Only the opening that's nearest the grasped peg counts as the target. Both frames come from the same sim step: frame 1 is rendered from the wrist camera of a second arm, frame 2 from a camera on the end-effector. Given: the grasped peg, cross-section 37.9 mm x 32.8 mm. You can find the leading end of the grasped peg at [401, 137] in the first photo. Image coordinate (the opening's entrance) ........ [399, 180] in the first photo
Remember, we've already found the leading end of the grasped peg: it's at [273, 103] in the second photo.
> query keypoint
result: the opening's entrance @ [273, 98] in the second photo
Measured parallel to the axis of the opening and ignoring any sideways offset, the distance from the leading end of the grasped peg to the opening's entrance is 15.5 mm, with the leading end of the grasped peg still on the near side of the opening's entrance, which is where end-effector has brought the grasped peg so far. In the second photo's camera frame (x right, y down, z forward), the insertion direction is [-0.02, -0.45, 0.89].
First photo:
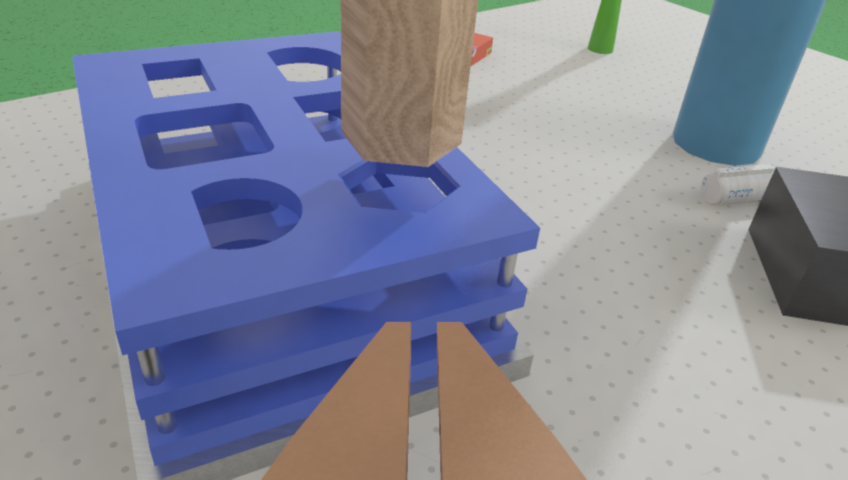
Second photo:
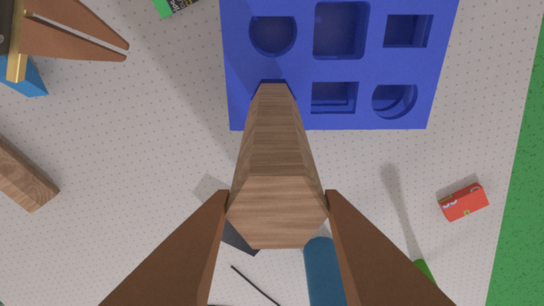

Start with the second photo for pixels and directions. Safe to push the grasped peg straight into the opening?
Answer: Yes. It's lined up and straight, so guide it straight in.
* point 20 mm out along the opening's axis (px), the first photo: [402, 124]
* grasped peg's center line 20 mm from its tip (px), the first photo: [404, 77]
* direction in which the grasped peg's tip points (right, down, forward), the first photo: [-0.07, 0.80, 0.59]
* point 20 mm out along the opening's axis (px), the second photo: [273, 105]
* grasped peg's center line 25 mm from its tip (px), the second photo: [273, 113]
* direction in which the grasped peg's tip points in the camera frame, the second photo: [-0.02, -0.45, 0.89]
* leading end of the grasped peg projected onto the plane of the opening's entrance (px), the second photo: [273, 98]
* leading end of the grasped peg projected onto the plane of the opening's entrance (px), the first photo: [399, 180]

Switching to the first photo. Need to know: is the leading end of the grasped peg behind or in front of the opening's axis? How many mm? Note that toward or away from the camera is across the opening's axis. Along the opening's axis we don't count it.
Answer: 0.0 mm
